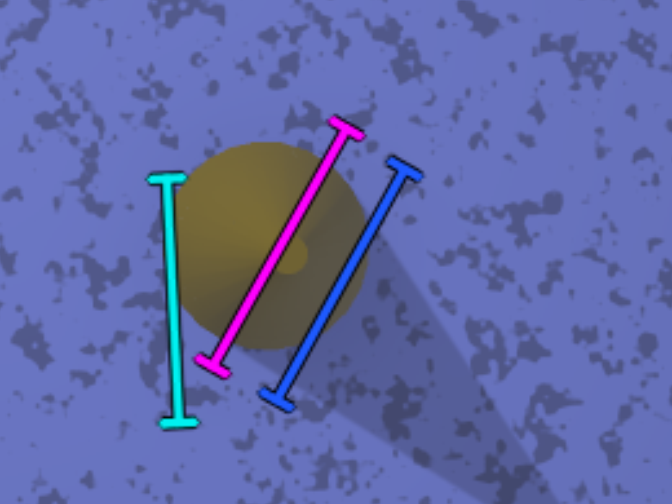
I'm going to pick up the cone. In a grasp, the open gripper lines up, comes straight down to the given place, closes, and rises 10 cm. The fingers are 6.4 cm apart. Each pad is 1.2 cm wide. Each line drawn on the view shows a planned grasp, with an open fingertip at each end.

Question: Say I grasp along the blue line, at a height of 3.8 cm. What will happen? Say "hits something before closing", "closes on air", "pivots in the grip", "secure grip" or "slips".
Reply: slips
